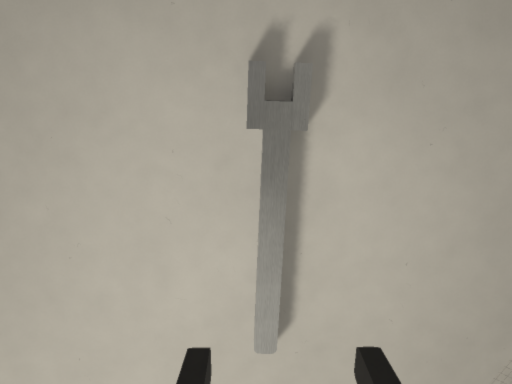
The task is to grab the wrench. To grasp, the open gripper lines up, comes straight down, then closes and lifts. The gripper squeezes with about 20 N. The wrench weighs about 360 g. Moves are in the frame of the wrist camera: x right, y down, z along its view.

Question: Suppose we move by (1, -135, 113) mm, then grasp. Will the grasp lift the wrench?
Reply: No.

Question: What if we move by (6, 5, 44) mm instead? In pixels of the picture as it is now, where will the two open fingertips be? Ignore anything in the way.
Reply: (238, 323) and (340, 323)

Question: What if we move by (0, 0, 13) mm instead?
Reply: (216, 341) and (344, 340)
